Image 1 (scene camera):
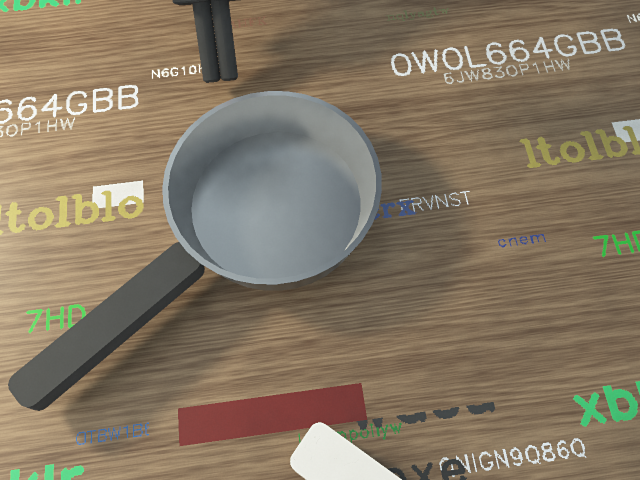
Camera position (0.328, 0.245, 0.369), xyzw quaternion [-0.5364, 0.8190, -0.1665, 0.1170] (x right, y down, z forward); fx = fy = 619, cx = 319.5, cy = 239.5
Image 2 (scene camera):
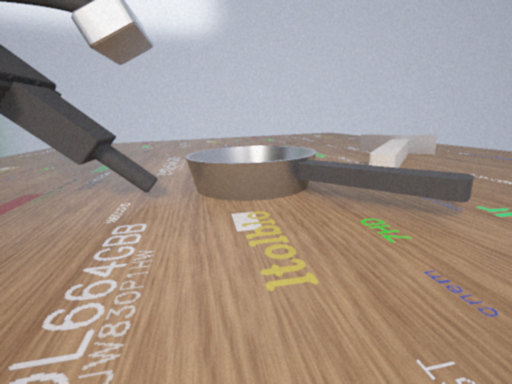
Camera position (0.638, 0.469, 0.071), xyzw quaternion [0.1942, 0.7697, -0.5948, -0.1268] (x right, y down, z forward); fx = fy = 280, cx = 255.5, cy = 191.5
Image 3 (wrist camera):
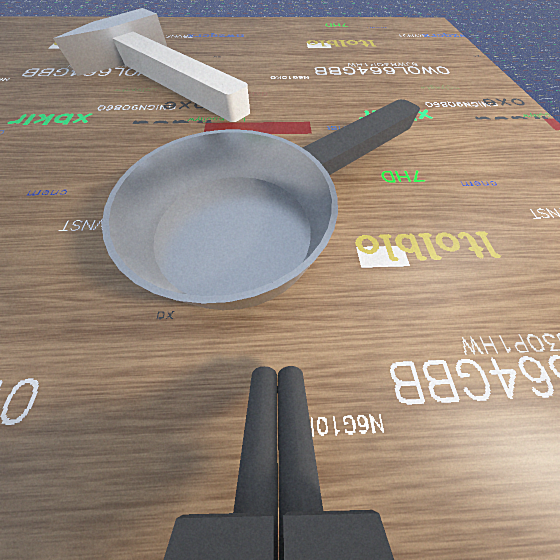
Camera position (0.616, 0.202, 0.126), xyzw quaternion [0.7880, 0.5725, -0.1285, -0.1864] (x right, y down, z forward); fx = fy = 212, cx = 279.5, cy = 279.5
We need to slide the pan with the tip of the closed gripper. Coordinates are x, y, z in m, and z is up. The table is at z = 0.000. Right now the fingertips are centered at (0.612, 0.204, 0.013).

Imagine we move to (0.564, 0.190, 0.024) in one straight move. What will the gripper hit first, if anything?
The pan

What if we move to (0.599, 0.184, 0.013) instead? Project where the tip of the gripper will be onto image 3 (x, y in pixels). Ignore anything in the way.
(232, 360)

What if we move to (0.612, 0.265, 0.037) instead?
(412, 323)

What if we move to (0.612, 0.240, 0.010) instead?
(344, 350)

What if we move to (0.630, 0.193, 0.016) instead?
(266, 425)
